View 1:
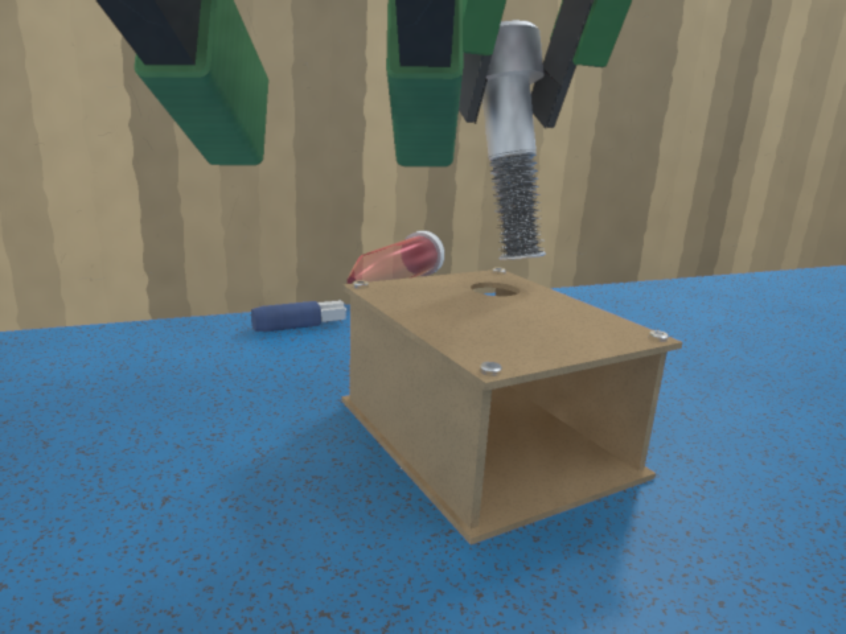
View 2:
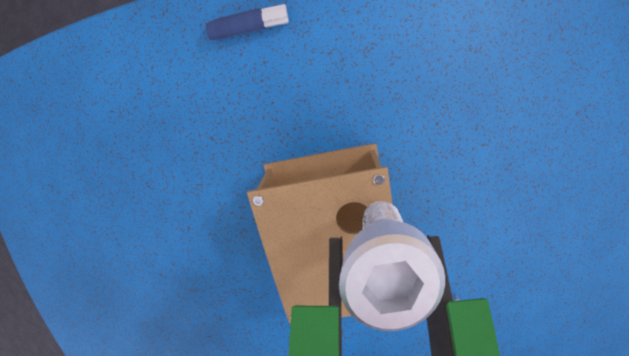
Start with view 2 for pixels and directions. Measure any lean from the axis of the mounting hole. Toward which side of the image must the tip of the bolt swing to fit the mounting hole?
Left

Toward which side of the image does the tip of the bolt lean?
Right

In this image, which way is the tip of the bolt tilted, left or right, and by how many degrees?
Right, 2 degrees

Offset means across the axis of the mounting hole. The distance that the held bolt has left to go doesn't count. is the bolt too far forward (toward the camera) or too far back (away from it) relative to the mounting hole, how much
too far forward, 2.4 mm

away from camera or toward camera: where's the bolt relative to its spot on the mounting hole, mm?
toward camera, 2.4 mm

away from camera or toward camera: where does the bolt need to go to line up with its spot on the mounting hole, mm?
away from camera, 2.4 mm

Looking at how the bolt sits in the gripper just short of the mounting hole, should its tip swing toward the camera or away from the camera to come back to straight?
Its tip should swing 15° toward the camera.

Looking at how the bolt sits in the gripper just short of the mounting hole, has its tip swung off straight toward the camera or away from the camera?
Its tip has swung 15° away from the camera.

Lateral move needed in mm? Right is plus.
-14.9 mm

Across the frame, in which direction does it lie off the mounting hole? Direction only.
right
